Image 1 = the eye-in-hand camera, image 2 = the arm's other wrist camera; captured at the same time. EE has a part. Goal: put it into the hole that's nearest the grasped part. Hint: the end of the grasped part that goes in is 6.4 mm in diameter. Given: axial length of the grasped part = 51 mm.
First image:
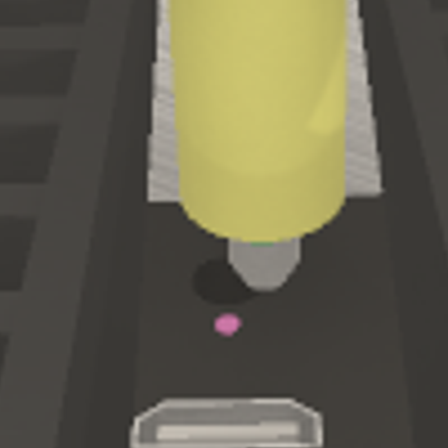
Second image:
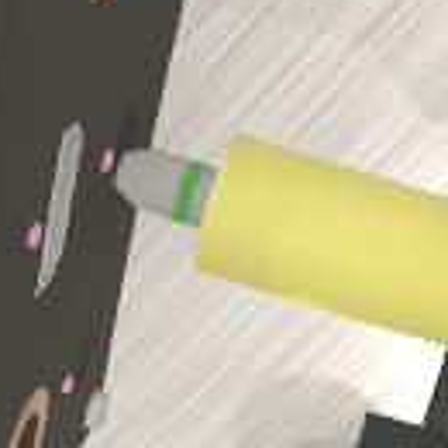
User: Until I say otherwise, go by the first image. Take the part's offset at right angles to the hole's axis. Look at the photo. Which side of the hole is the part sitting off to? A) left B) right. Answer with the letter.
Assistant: B
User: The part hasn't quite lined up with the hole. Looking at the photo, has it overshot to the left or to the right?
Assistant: It has overshot to the right.
